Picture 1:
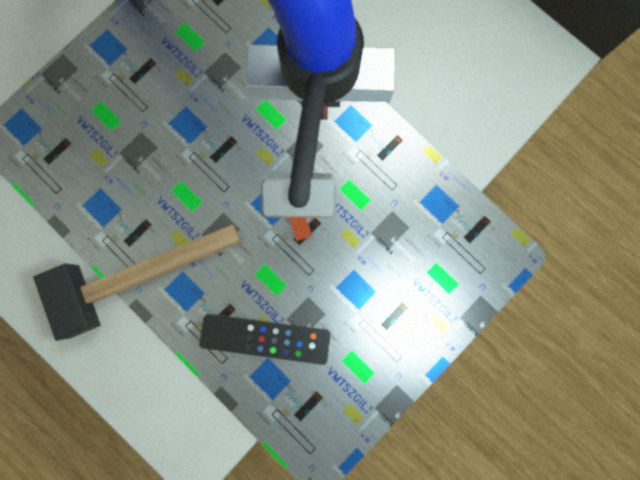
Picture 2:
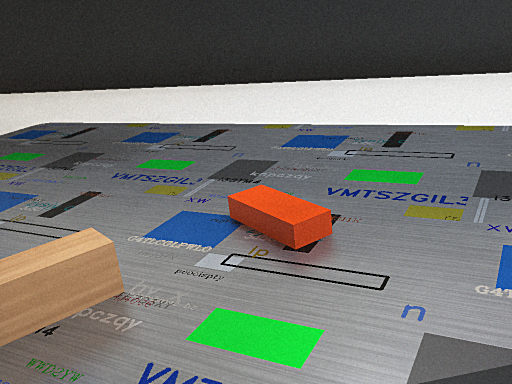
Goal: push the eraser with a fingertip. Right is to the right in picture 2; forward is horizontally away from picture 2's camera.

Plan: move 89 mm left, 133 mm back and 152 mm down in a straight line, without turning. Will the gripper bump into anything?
No.
